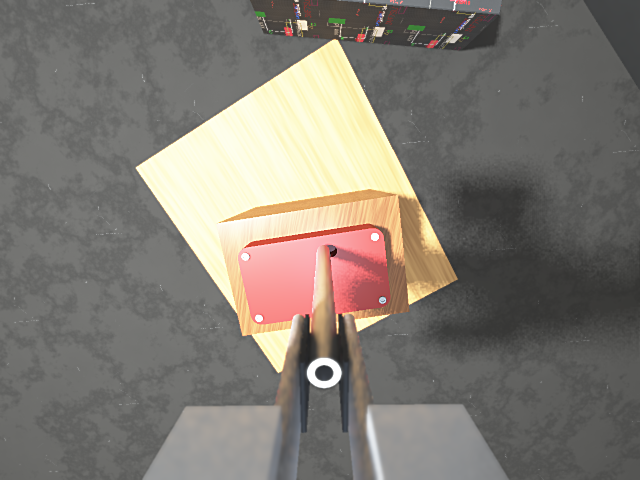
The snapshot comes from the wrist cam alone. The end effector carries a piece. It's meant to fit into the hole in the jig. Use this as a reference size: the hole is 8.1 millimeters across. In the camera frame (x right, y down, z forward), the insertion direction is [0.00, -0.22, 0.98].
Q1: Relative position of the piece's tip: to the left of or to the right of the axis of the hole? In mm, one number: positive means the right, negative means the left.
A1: -5

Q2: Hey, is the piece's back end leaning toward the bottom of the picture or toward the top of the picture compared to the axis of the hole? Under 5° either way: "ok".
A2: ok
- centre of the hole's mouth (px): [330, 251]
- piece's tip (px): [323, 251]
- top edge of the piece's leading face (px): [323, 245]
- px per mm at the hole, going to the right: 1.6
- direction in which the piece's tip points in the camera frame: [0.00, -0.23, 0.97]
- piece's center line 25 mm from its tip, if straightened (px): [323, 262]
